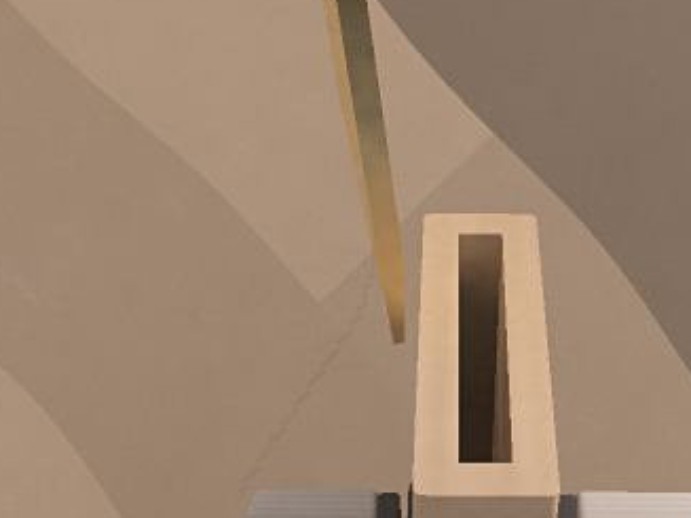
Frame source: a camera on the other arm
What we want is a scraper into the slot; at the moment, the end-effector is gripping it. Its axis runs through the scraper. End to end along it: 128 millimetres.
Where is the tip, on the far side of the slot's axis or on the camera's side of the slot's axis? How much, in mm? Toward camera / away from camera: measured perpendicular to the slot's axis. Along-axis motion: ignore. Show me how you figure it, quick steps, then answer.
Tip at [386, 290], slot at [482, 335]
Gap along the axis ≈ 0.3 mm
Pushed straight in, it lands at [386, 294]
Its miss has a component of 41.2 px away from the camera
Scale that way ≈ 10.81 px/mm
Offset = 41.2 / 10.81 = 3.8 mm
Answer: 3.8 mm to the far side
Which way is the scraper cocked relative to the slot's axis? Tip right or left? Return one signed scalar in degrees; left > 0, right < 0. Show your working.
Tip at [386, 290]
10 mm back along its center line: [362, 137]
If it were straight, that would be at [380, 137]
The difference has a component of 17.8 px left
At about 19.06 px/mm, that's 17.8 / 19.06 = 0.9 mm
Its back end leans asin(0.9 / 10) = 5° that way, so its tip points right
Answer: -5
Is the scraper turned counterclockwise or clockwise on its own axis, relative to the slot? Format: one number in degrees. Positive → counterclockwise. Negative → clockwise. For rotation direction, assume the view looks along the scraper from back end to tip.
11
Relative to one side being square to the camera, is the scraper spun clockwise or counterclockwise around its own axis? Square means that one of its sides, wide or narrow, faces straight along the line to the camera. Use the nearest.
counterclockwise
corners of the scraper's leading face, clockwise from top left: [370, 244], [380, 242], [404, 342], [393, 344]
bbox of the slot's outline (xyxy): [458, 233, 512, 463]
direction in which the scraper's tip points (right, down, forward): [0.09, 0.72, 0.68]
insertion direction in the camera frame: [0.00, 0.72, 0.69]
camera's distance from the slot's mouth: 6.4 cm
